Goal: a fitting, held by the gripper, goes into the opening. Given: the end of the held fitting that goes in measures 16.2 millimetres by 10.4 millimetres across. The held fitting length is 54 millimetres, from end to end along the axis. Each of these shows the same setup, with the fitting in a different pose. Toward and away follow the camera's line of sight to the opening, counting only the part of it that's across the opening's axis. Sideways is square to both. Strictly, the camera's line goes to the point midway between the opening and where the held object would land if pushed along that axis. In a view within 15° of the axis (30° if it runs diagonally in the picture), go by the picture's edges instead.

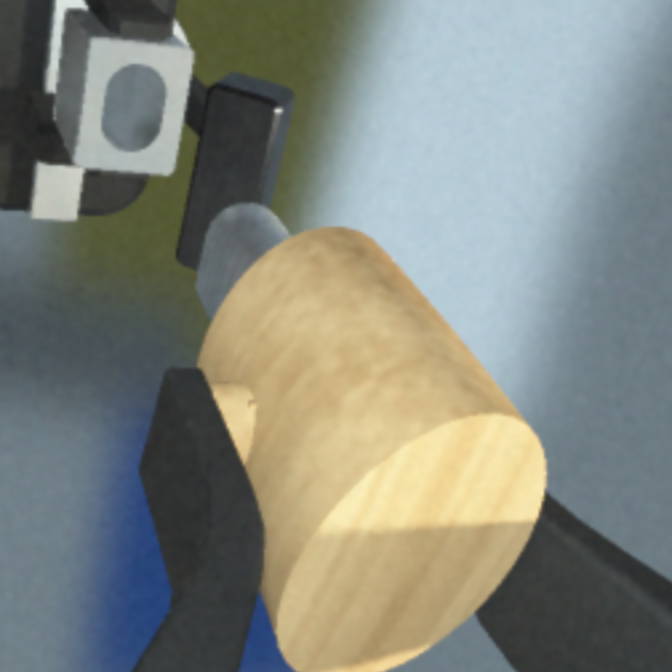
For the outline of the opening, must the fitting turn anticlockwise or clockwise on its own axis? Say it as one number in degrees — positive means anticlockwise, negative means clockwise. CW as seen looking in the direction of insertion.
0

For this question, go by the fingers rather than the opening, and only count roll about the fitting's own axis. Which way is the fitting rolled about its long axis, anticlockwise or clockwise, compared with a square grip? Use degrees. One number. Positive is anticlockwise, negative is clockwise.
0

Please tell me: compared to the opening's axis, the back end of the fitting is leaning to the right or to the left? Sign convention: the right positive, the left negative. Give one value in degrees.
0

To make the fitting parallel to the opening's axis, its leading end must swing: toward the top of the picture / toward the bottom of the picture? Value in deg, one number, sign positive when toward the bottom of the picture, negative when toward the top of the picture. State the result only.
0

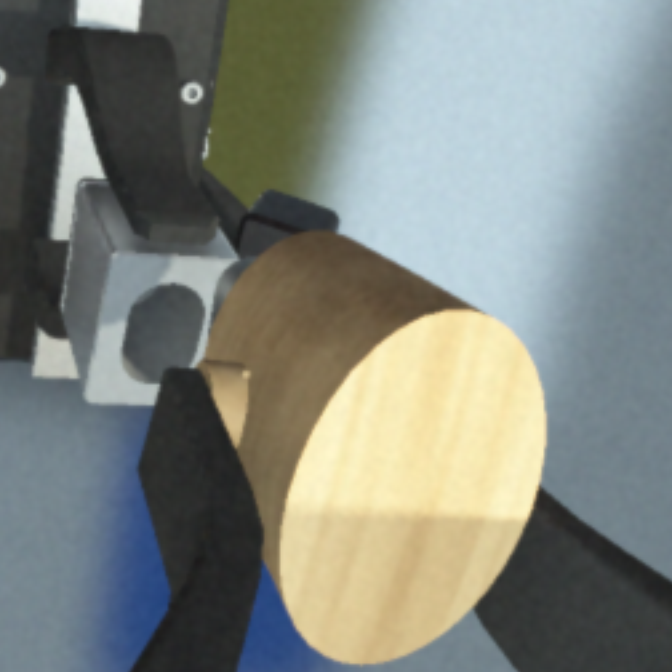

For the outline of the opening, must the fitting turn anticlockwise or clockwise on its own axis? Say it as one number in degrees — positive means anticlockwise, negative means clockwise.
+1

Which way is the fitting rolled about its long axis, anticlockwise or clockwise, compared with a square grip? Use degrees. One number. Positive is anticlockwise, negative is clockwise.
-1

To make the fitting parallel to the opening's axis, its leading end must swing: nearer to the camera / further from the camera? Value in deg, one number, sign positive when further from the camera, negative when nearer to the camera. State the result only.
-15

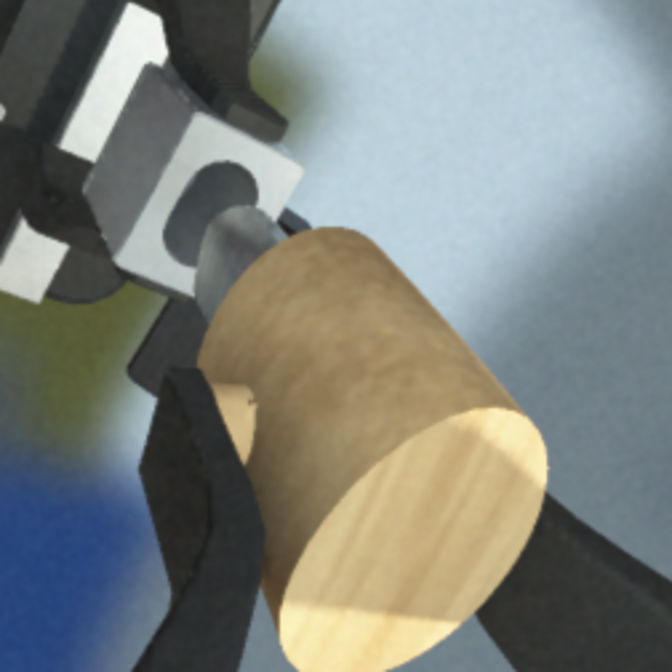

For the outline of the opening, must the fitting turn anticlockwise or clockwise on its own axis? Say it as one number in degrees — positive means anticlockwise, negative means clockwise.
-19

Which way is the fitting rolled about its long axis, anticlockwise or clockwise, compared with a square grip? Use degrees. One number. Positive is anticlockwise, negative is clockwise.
0

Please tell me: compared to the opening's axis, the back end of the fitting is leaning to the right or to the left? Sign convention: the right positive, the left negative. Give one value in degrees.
+1

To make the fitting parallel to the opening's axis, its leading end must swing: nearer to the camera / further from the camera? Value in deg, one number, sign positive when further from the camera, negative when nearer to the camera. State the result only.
0

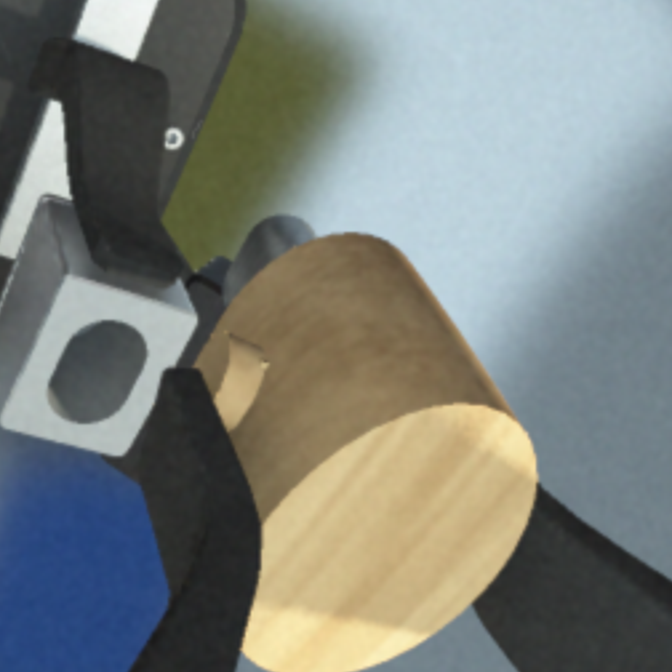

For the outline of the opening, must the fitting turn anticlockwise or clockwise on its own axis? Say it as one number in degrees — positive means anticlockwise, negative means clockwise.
+2

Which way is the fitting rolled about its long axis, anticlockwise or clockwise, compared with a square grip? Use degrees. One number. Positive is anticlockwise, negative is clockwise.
-16

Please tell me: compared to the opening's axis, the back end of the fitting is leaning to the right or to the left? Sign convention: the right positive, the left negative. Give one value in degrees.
-5

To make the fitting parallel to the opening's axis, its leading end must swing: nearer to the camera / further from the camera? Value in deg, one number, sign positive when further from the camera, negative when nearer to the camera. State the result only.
-5

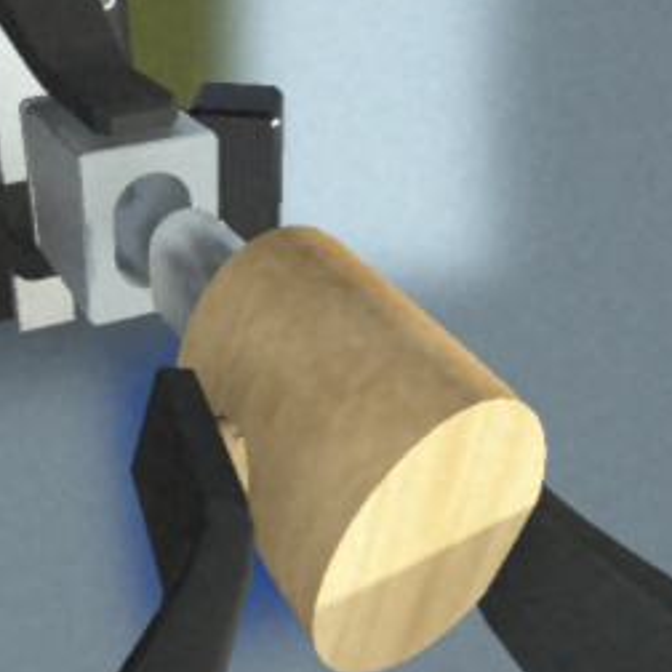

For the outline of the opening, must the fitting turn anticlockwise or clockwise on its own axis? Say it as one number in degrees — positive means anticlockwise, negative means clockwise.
0

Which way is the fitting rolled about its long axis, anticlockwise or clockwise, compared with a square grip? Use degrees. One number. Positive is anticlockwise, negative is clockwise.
+12

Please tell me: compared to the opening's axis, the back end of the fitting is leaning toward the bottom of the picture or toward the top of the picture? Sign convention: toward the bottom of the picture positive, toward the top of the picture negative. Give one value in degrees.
0

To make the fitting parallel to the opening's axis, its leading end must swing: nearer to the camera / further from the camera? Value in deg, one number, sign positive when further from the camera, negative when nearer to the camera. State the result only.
0
